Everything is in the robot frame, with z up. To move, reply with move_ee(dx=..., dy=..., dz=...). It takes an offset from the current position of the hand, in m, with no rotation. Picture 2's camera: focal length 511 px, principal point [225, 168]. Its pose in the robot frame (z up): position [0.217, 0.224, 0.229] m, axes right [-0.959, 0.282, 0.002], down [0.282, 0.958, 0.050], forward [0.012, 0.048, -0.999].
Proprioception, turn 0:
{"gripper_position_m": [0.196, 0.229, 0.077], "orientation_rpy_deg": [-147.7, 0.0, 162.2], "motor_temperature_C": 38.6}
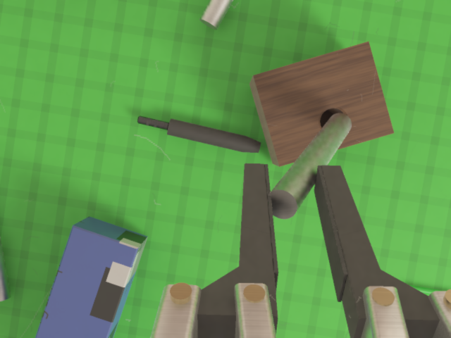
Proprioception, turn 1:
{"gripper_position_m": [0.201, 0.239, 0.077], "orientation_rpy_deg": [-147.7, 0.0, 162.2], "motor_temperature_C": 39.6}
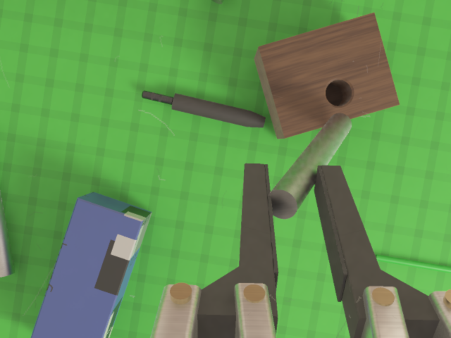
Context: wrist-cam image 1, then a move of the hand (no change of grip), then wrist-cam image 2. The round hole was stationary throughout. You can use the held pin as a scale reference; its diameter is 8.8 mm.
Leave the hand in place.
move_ee(dx=0.000, dy=0.000, dz=0.000)
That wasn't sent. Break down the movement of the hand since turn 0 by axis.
[0.005, 0.010, 0.000]
